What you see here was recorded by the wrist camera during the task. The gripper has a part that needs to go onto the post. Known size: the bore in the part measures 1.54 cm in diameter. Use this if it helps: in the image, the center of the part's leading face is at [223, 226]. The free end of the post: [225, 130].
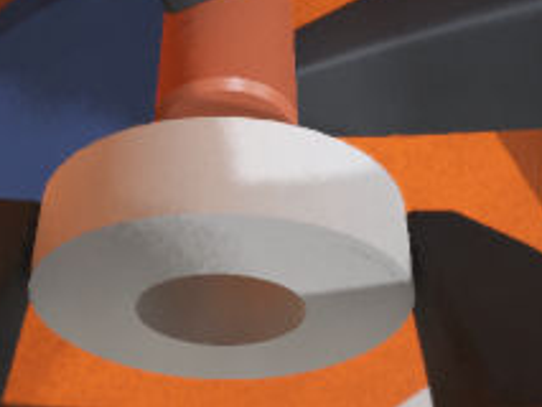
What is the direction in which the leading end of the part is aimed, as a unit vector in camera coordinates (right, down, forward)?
[0.02, -0.72, 0.69]

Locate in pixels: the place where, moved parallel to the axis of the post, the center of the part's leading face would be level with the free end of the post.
[225, 132]

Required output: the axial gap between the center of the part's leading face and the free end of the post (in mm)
11

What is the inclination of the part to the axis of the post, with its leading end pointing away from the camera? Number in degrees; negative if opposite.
0

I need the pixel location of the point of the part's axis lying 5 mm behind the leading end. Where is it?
[221, 272]

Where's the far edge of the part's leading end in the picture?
[221, 303]

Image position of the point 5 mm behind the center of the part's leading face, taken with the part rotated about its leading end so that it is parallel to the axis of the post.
[221, 272]

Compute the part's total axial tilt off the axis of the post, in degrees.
0
